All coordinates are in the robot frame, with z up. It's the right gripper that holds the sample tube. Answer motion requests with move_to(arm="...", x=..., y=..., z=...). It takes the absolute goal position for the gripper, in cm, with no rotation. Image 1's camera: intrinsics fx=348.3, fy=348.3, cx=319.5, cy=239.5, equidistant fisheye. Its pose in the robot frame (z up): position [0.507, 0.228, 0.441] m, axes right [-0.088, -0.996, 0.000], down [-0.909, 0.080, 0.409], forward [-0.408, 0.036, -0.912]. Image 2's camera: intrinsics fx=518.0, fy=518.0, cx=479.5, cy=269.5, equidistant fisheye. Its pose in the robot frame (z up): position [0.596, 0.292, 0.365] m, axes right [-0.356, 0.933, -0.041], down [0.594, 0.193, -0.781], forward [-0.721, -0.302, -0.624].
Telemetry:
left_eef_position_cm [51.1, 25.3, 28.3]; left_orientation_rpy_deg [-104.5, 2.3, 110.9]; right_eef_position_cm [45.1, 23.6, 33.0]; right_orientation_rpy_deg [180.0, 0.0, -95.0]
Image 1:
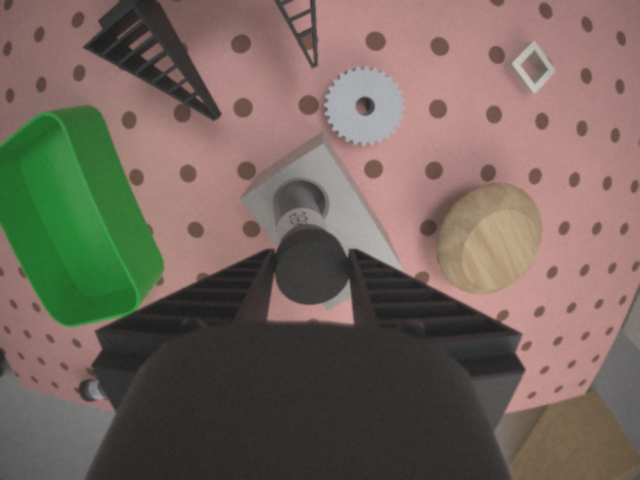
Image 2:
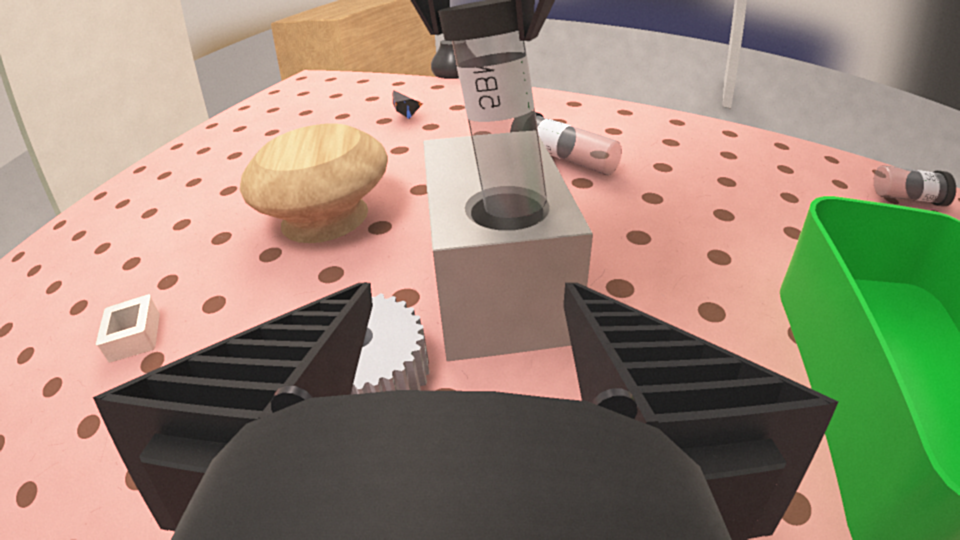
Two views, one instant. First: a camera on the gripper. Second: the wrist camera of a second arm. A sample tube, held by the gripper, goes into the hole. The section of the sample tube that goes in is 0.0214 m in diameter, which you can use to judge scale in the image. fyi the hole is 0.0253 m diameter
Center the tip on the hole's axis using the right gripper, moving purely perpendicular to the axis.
move_to(arm="right", x=45.0, y=23.2, z=33.0)
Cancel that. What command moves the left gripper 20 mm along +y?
move_to(arm="left", x=51.1, y=27.3, z=28.3)
